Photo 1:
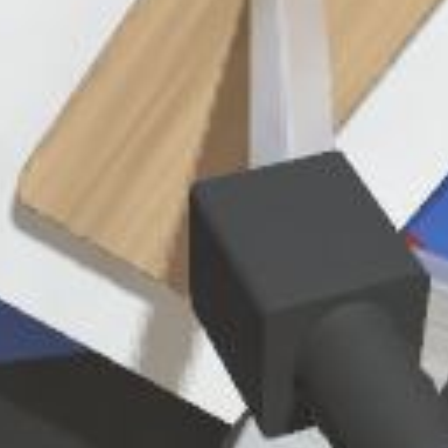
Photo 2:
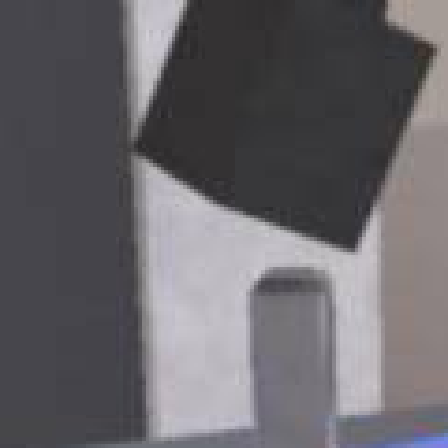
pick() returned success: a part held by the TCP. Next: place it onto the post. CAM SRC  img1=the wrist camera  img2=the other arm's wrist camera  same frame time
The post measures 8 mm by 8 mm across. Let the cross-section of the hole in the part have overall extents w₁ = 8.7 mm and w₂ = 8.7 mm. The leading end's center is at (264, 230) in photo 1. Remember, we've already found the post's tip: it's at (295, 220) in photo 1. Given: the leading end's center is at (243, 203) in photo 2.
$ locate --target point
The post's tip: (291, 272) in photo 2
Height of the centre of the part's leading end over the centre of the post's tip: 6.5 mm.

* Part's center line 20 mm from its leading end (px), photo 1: (341, 352)
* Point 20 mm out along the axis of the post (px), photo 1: (299, 322)
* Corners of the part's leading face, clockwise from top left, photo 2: (125, 148), (270, 200), (360, 257), (213, 205)
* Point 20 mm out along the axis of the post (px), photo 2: (284, 58)
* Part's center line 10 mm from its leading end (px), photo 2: (281, 103)
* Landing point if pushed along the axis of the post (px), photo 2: (246, 271)
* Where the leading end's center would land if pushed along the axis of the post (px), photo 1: (264, 199)

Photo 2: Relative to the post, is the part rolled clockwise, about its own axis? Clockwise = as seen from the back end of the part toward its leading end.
No

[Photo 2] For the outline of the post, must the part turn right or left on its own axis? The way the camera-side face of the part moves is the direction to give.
Left

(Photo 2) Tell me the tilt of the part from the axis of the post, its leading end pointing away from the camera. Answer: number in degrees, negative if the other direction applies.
-4

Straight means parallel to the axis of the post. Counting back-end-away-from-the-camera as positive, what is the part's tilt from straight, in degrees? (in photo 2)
4 degrees

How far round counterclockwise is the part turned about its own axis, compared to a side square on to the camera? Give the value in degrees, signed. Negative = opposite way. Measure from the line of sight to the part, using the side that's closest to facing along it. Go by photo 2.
34

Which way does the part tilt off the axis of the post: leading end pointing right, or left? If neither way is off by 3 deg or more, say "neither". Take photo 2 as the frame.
Left

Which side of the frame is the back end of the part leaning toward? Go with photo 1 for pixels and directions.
Right

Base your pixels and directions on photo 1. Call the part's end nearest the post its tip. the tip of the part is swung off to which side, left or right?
left
